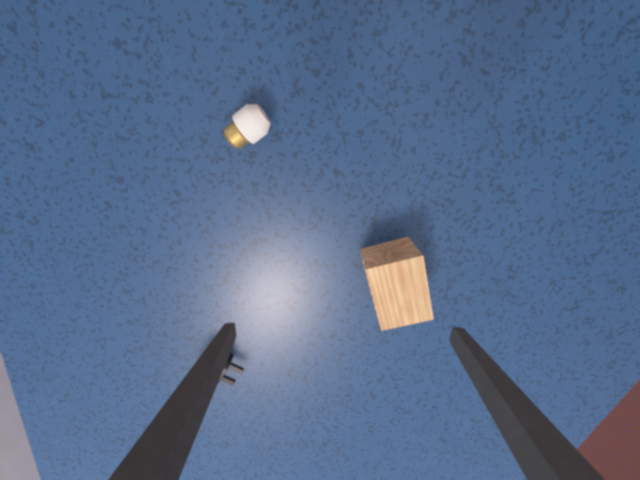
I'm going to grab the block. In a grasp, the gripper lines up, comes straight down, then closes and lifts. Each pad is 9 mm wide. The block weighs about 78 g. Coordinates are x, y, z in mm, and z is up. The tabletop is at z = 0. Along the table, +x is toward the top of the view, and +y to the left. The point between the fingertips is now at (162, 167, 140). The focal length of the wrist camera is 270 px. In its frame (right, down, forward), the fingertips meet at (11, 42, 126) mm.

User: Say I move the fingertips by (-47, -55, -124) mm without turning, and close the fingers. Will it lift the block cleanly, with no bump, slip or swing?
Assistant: Yes
